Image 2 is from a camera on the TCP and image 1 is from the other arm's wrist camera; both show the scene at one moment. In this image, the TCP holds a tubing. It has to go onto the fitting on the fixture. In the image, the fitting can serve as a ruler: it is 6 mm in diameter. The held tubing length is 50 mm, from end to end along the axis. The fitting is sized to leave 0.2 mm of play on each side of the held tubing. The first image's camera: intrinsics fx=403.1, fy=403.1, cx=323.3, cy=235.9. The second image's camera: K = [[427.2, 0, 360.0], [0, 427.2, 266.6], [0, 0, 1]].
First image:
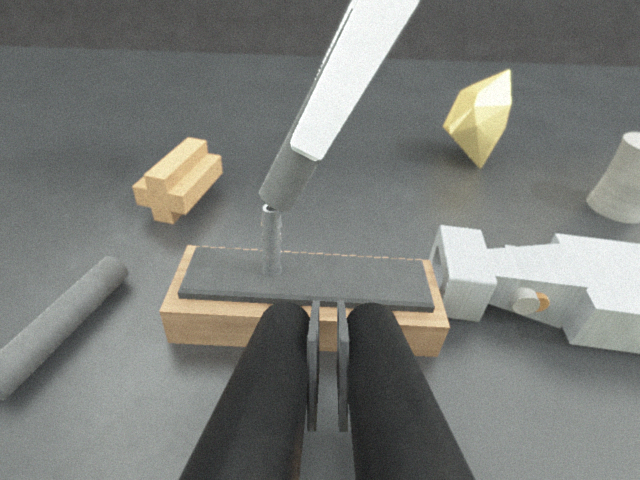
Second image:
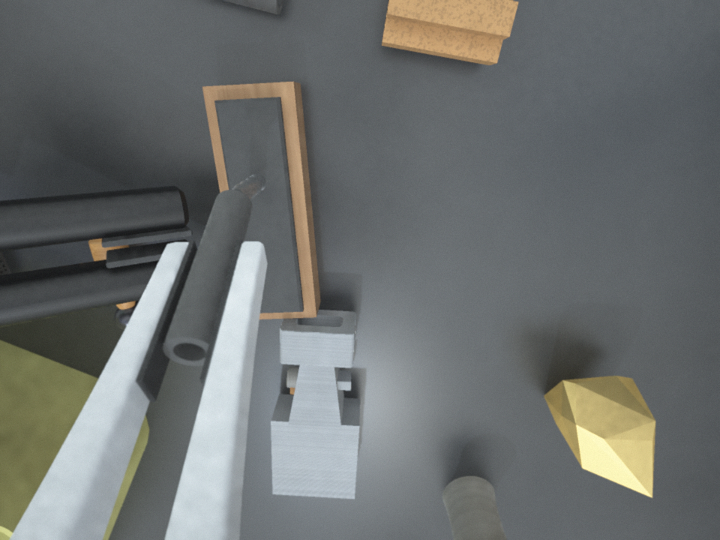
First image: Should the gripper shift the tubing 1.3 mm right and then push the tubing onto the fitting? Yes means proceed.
No. That move goes the wrong way. Tilt the tubing's tail end 24° left, pivoting on its leading end. Move the tubing 1.3 mm left. Then slide it straight on.
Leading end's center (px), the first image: (276, 199)
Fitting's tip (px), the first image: (271, 208)
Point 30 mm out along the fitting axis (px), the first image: (270, 101)
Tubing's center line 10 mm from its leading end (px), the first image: (291, 170)
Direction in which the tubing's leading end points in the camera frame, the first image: [-0.47, 0.70, 0.53]
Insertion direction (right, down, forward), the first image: [-0.07, 0.78, 0.62]
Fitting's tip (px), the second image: (236, 197)
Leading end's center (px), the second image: (234, 204)
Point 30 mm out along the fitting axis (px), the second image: (197, 225)
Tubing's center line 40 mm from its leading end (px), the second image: (201, 314)
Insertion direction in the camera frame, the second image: [0.02, -0.36, 0.93]
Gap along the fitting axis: 3.0 mm
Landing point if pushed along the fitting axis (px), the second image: (237, 201)
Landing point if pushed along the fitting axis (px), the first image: (276, 208)
